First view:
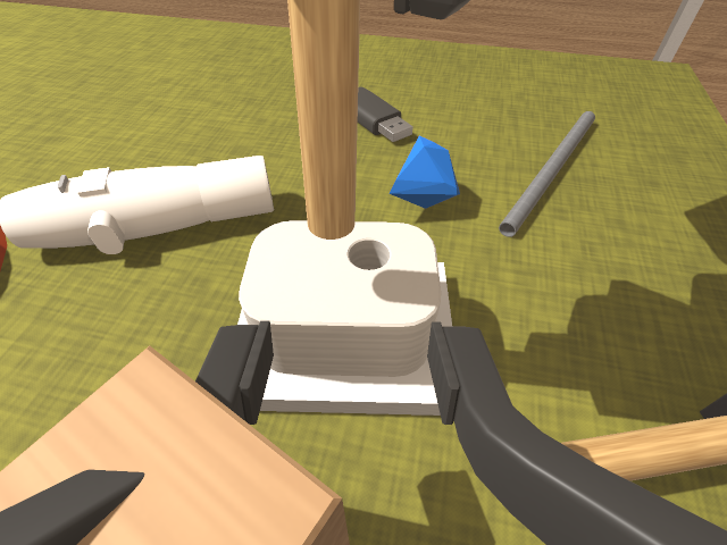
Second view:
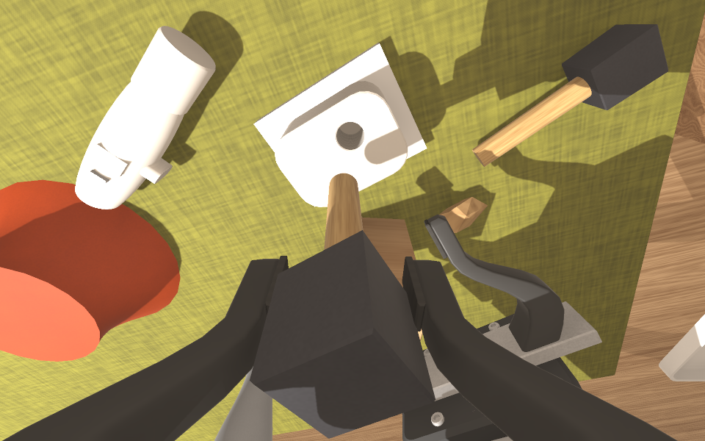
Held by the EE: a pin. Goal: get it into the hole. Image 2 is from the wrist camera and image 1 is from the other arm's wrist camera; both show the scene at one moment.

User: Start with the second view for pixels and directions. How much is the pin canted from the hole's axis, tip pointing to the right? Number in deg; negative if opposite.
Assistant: -1
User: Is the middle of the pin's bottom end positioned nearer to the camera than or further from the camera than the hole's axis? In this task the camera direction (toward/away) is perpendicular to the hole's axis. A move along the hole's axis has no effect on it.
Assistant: Further
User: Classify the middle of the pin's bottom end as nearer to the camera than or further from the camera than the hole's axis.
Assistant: Further
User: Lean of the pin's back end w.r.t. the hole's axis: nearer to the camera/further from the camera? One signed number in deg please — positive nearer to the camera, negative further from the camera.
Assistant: 2
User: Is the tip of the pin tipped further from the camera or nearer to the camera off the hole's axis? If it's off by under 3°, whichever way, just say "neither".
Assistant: neither
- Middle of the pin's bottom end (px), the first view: (331, 223)
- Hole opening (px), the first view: (369, 253)
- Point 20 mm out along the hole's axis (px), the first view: (370, 193)
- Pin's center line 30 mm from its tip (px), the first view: (326, 84)
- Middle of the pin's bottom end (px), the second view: (343, 186)
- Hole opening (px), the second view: (350, 136)
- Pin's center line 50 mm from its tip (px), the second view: (345, 284)
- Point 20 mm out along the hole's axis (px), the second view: (350, 154)
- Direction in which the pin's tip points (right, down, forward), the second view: [-0.04, -0.51, 0.86]
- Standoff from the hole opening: 19.0 mm
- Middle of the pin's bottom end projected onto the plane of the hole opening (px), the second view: (344, 165)
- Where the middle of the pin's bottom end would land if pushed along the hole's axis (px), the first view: (335, 279)
